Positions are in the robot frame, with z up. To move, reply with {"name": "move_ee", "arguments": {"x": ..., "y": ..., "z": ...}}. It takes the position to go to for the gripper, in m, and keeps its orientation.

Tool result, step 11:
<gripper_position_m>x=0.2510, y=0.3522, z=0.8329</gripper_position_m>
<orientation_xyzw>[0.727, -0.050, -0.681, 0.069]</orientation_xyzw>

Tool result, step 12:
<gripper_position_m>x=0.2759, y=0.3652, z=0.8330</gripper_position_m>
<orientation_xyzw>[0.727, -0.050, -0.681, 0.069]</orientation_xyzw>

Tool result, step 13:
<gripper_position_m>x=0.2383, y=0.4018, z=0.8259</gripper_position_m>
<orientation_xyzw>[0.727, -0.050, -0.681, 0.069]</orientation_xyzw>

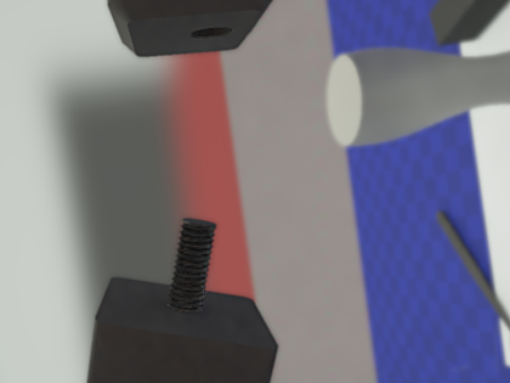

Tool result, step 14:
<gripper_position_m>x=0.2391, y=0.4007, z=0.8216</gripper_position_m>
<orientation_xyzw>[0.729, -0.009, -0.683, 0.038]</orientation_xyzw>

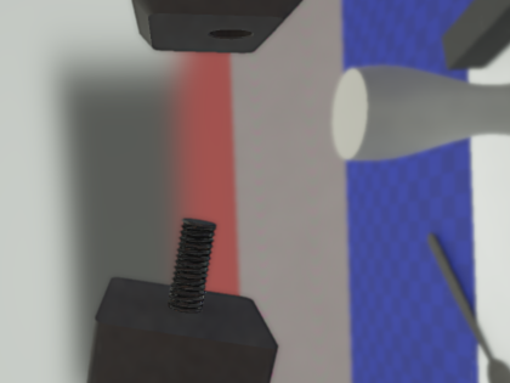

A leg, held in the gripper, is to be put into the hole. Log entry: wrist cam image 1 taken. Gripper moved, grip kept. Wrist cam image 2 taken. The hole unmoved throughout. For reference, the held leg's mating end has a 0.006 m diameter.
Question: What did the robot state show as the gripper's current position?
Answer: x=0.2391, y=0.4007, z=0.8216
